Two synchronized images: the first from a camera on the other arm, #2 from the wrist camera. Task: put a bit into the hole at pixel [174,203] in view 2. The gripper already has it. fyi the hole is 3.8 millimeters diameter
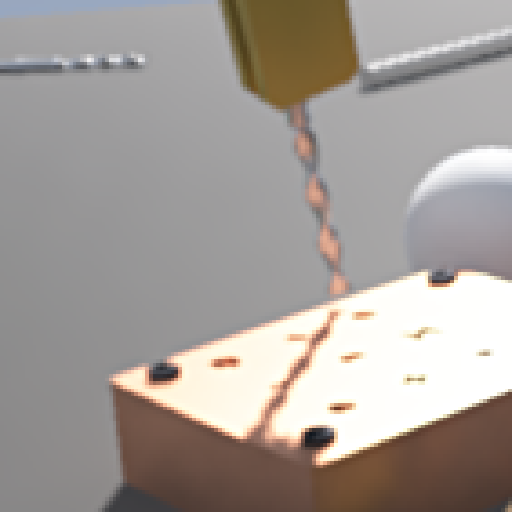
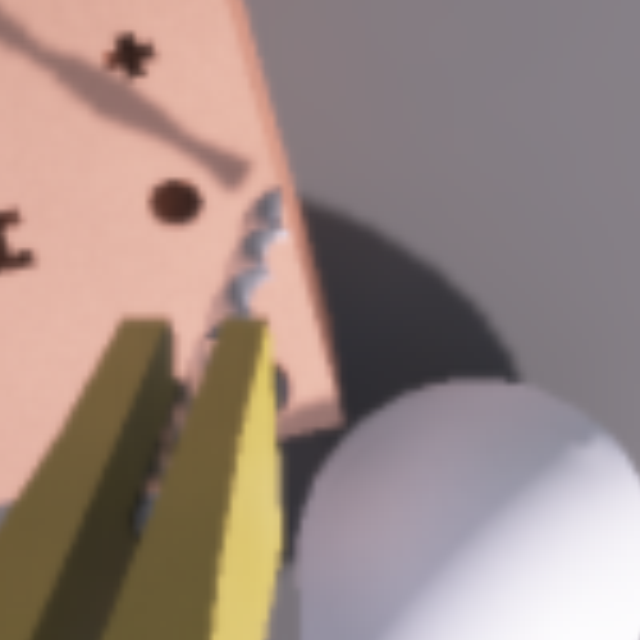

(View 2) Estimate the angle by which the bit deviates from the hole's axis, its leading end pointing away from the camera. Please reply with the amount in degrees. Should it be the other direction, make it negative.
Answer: 12

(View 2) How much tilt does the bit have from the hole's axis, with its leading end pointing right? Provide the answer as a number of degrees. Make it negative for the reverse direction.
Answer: 9

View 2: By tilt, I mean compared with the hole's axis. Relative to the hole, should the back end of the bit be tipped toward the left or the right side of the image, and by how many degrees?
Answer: Toward the right side, 9 degrees

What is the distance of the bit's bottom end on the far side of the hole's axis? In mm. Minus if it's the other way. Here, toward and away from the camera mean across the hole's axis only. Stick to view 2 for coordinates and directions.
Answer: -0.1

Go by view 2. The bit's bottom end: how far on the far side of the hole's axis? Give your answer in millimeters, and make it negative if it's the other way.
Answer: -0.1
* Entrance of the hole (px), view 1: [363, 314]
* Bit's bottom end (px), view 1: [339, 291]
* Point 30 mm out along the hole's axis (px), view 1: [344, 118]
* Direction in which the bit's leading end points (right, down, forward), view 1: [0.18, 0.87, 0.46]
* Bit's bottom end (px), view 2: [271, 208]
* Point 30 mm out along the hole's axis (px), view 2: [190, 442]
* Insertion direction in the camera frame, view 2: [-0.17, -0.57, 0.81]
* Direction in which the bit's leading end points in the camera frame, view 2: [0.00, -0.39, 0.92]
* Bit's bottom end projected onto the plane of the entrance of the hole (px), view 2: [269, 193]
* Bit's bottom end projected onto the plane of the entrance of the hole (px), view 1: [340, 304]

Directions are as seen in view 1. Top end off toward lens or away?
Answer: toward

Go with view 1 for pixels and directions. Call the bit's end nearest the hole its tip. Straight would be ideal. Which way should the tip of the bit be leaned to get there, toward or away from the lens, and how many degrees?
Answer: Toward the lens, 14°
